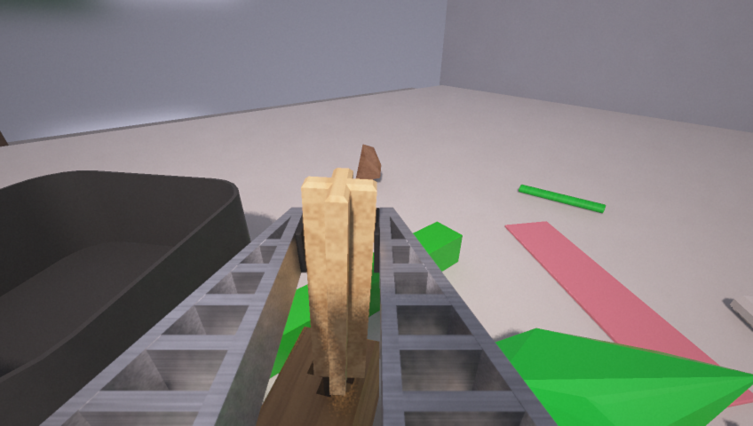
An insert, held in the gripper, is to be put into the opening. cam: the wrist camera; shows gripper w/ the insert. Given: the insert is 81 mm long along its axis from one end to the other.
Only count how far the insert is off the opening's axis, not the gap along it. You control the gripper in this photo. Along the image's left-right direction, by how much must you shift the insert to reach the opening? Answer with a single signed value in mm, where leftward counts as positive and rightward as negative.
+3.1 mm
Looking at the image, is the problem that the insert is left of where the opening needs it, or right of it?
It's right of it.
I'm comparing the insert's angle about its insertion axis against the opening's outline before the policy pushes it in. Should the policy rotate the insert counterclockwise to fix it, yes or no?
No.
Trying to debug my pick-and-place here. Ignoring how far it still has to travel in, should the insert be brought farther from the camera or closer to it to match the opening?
Farther
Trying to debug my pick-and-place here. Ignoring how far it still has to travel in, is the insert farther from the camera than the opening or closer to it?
Closer
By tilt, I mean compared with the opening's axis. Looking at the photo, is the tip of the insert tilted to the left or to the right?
To the left.
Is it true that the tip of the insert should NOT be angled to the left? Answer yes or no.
yes
